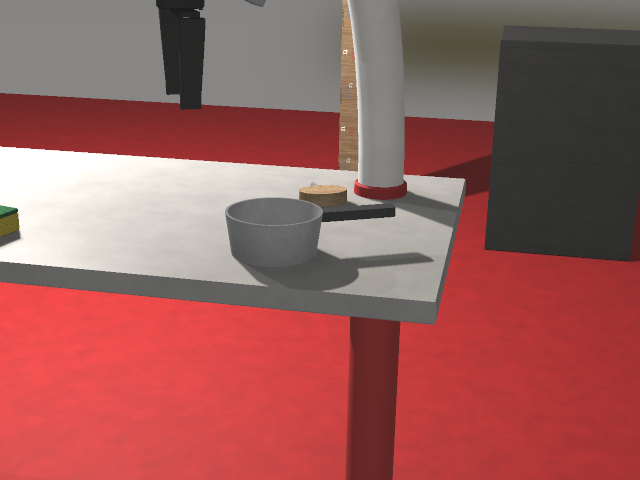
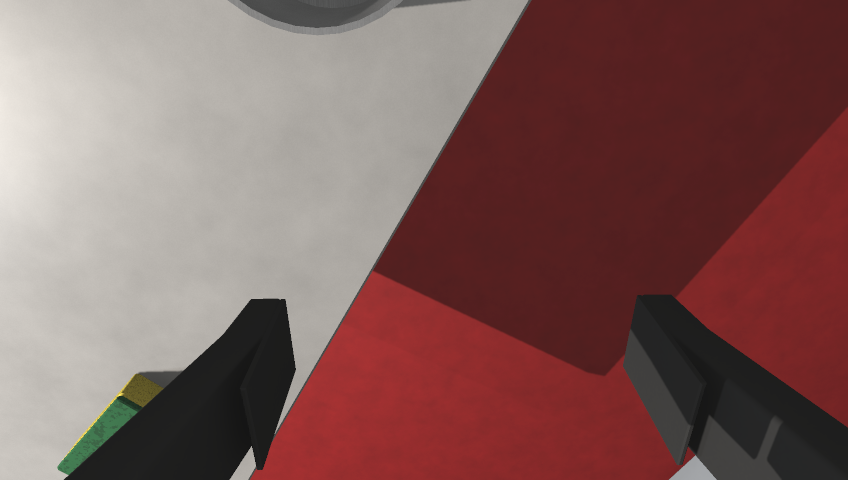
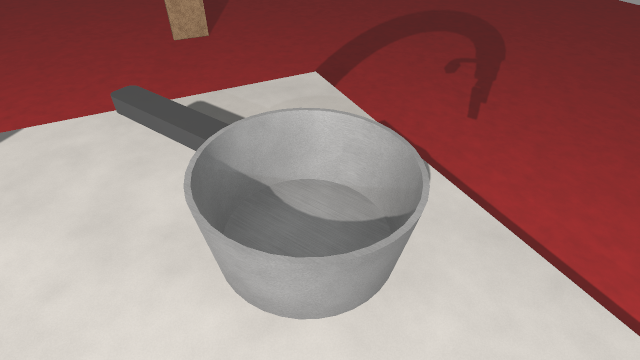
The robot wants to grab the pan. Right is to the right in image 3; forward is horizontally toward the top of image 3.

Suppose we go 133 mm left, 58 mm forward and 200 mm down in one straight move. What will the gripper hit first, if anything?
Nothing
